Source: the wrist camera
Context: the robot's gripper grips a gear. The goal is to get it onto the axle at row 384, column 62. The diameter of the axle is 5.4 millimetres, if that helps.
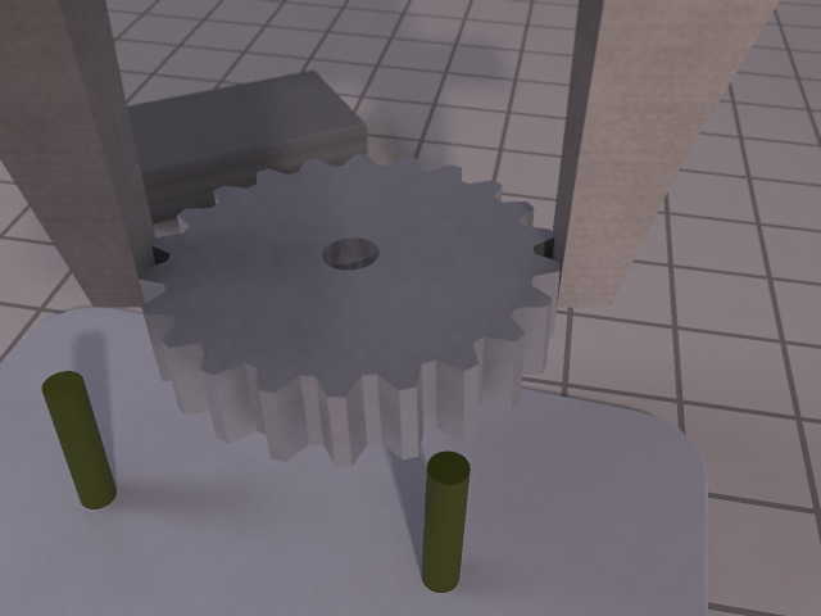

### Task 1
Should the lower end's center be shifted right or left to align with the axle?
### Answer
Left
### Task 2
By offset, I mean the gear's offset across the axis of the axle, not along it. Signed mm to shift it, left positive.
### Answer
38 mm
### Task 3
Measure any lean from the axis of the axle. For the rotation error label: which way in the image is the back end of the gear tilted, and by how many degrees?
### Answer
Left, 2°
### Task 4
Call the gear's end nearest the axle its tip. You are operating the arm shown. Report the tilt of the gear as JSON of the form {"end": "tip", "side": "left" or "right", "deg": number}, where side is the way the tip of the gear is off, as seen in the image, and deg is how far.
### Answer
{"end": "tip", "side": "right", "deg": 2}
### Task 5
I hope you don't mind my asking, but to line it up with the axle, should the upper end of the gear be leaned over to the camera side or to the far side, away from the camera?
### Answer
Camera side
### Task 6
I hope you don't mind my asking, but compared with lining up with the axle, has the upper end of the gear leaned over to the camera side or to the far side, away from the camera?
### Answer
Far side
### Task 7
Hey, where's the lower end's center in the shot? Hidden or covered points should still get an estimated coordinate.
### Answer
(356, 318)
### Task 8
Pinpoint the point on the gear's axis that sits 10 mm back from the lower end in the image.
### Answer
(350, 254)
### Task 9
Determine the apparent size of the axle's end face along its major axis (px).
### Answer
43 px
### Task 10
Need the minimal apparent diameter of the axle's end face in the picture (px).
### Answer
27 px
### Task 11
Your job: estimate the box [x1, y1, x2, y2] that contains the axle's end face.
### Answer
[41, 371, 83, 399]
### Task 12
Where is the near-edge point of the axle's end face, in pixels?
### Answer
(62, 398)
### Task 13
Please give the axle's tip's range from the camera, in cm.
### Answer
12.7 cm
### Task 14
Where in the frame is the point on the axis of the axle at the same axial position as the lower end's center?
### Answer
(44, 328)
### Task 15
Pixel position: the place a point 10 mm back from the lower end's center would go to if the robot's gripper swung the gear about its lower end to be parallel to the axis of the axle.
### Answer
(354, 256)
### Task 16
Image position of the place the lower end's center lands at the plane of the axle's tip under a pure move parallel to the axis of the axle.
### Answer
(357, 373)
